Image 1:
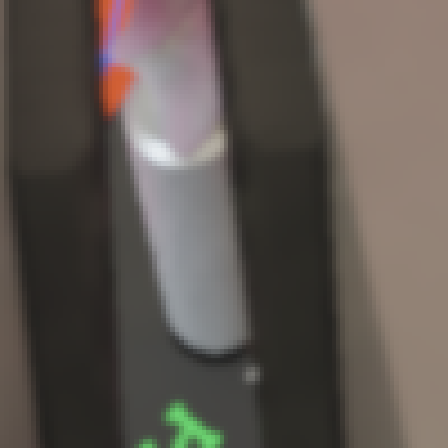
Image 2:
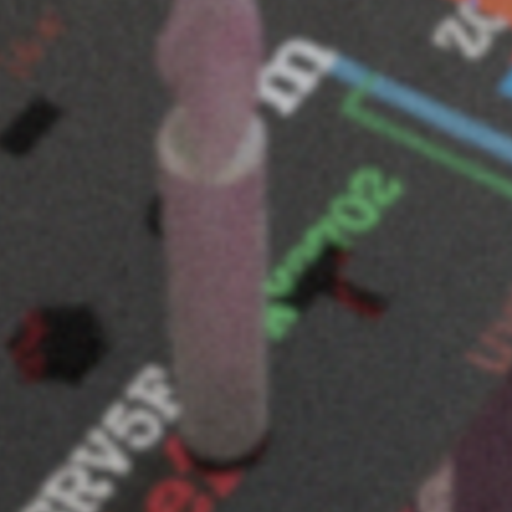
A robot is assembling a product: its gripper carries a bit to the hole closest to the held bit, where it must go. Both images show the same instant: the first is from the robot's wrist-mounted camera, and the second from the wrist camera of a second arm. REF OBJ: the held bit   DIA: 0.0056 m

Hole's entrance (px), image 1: x=217, y=311
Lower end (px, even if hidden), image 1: x=216, y=305
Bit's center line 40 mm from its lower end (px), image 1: x=169, y=29
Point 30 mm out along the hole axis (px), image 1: x=208, y=167
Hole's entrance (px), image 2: x=223, y=436
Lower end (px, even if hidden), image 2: x=223, y=423
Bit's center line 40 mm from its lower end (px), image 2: x=207, y=29
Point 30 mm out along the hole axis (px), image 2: x=189, y=131
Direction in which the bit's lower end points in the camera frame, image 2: [-0.02, 0.57, 0.82]
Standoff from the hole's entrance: 1.4 mm
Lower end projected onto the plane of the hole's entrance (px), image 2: x=224, y=435
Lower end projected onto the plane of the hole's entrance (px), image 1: x=216, y=311
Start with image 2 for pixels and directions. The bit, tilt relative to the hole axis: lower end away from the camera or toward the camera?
Away
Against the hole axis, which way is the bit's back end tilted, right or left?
Right
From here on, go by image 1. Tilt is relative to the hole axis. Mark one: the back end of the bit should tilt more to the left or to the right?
right
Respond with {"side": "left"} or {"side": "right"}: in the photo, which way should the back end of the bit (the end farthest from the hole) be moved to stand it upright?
{"side": "right"}
